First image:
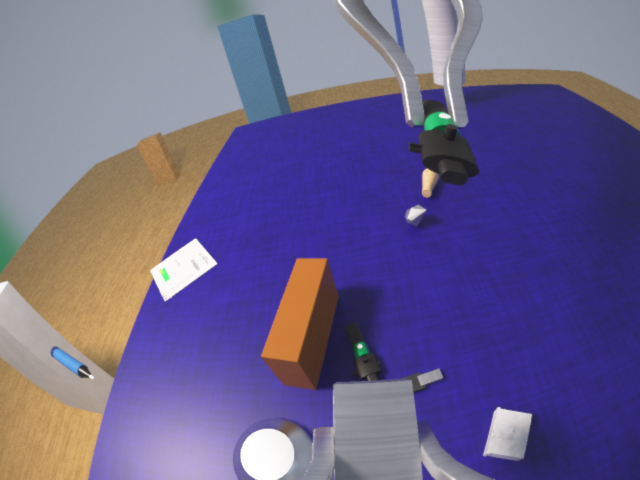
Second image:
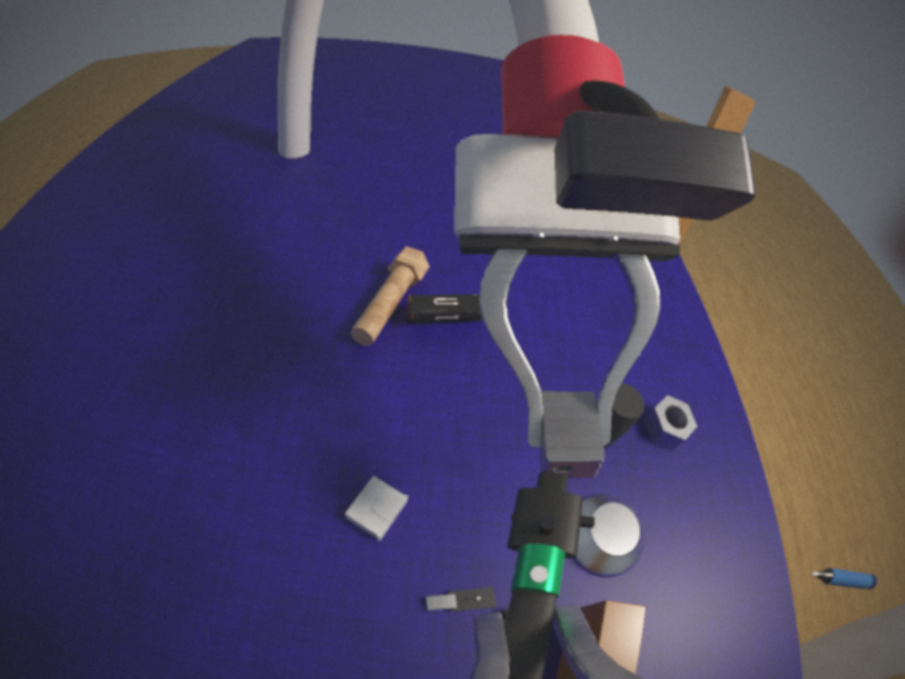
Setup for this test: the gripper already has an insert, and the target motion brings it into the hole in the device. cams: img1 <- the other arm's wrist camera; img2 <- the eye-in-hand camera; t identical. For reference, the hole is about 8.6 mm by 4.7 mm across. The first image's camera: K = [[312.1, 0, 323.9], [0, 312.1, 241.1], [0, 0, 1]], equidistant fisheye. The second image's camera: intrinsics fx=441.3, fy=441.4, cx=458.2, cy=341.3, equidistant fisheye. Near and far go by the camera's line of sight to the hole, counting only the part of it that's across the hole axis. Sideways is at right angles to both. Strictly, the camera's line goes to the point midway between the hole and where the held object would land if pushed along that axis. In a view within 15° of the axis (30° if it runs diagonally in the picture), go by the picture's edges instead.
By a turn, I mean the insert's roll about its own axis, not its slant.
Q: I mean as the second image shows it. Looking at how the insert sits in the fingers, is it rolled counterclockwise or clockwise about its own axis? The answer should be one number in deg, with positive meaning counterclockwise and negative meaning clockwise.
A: 3.0
